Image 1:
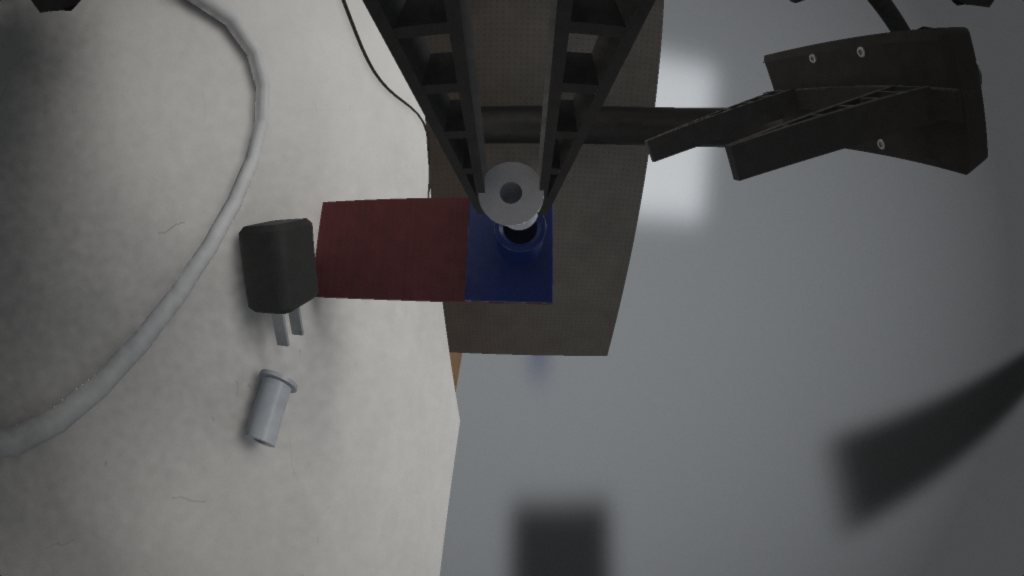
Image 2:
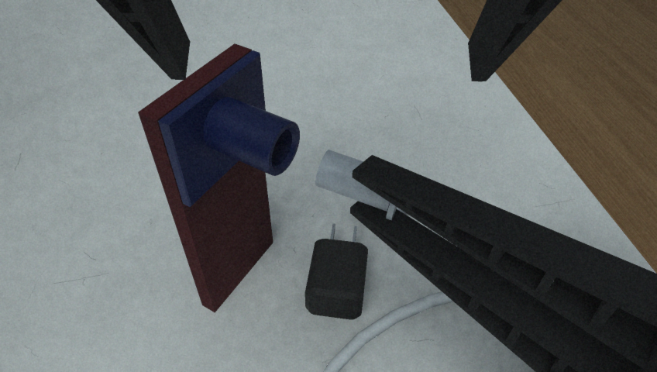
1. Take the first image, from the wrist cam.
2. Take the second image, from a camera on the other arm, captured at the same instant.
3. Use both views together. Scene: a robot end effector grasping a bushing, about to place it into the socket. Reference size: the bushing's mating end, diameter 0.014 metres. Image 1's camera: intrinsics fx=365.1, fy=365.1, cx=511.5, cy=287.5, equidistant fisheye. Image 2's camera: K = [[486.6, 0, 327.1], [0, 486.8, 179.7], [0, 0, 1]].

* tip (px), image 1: (519, 211)
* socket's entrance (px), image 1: (520, 226)
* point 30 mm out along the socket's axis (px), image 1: (521, 200)
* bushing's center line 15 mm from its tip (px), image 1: (515, 203)
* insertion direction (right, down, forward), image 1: [0.01, 0.12, 0.99]
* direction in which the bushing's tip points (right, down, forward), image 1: [0.10, -0.03, 0.99]
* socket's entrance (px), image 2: (284, 149)
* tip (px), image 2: (322, 167)
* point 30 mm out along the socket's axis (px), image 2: (355, 178)
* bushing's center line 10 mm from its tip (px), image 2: (348, 176)
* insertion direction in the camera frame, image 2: [-0.86, -0.37, 0.35]
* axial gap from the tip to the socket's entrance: 17.0 mm
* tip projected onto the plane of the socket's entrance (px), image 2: (283, 151)
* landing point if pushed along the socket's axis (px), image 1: (518, 224)
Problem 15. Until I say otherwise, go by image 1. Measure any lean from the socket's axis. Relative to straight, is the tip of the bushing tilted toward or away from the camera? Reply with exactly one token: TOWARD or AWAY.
AWAY
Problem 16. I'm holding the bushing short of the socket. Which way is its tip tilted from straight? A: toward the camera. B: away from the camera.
B
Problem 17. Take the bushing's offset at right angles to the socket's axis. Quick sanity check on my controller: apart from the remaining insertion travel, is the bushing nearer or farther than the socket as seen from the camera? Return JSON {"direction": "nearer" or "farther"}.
{"direction": "farther"}
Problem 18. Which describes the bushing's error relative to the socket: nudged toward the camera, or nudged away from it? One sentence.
It's nudged away from the camera.
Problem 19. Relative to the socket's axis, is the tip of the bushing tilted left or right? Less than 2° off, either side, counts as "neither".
right
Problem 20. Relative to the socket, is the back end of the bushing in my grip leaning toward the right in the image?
No
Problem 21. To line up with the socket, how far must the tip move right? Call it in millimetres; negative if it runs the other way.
0.6
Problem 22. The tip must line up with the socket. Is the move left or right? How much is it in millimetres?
0.6 mm right
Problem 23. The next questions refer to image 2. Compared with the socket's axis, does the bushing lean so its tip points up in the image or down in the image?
down
